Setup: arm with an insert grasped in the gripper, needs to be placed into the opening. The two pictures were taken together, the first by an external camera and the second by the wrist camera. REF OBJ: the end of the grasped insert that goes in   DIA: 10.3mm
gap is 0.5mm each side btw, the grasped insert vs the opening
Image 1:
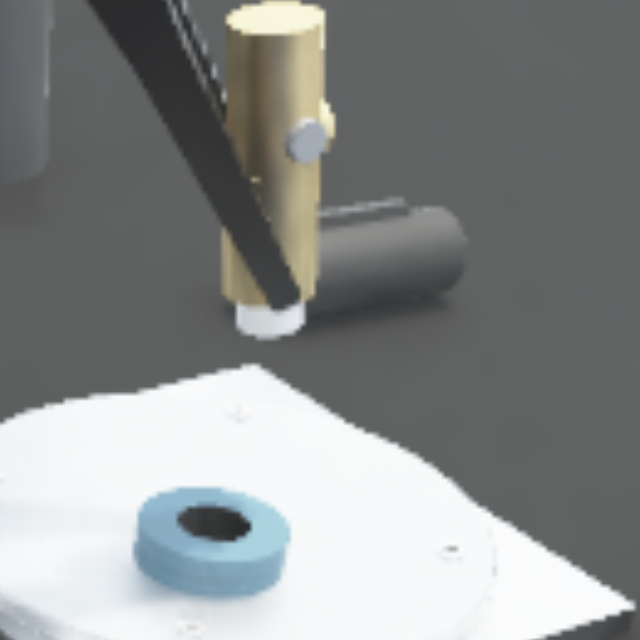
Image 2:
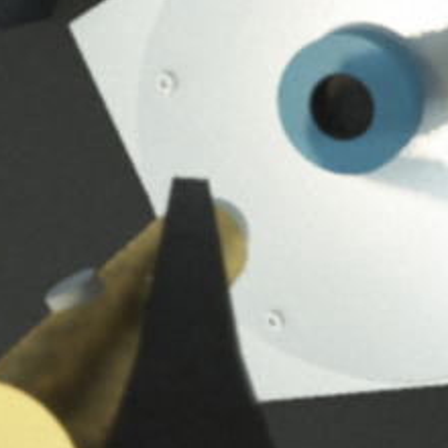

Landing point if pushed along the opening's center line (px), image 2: [303, 165]
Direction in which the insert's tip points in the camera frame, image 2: [0.42, -0.40, 0.82]
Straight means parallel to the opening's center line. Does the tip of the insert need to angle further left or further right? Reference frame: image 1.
Further left
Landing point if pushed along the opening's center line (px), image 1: [240, 488]
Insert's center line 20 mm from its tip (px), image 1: [271, 199]
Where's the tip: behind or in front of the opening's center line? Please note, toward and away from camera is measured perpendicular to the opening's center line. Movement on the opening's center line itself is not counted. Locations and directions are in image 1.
Behind
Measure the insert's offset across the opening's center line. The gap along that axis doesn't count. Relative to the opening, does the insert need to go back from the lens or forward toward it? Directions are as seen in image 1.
Forward toward the lens, 12.8 mm.
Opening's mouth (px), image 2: [340, 107]
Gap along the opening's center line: 28.8 mm
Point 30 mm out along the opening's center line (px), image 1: [243, 347]
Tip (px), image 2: [218, 227]
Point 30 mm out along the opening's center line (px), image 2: [253, 164]
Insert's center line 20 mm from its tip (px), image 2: [154, 296]
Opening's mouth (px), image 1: [214, 523]
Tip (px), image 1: [269, 323]
